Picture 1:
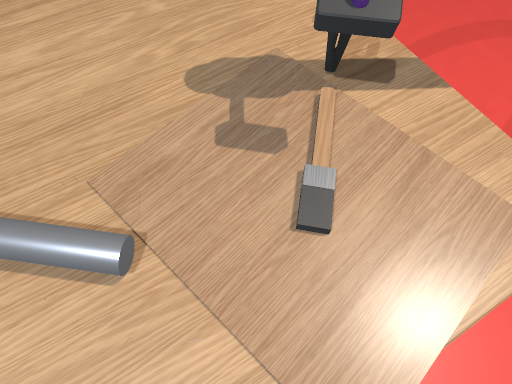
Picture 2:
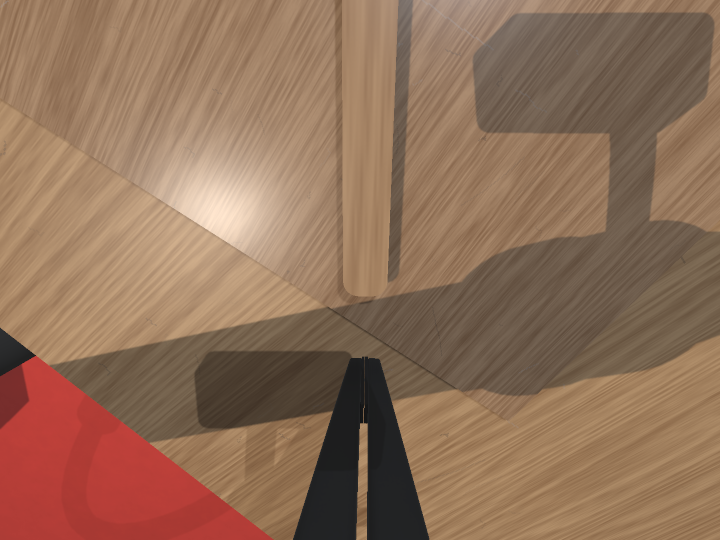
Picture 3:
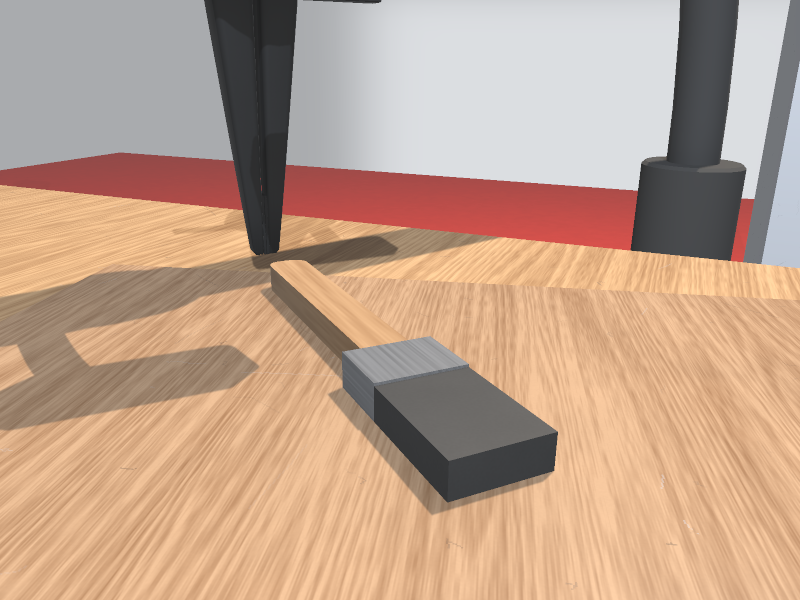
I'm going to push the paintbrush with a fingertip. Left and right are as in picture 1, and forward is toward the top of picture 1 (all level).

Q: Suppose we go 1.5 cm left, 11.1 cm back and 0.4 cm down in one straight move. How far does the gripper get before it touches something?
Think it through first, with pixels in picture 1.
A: Path of the gripper's tip: [329, 69] to [325, 141]
Height above the table: 0.7 cm to 0.3 cm
After 3.1 cm, a finger hits the paintbrush at [327, 87].
Answer: About 3.1 cm
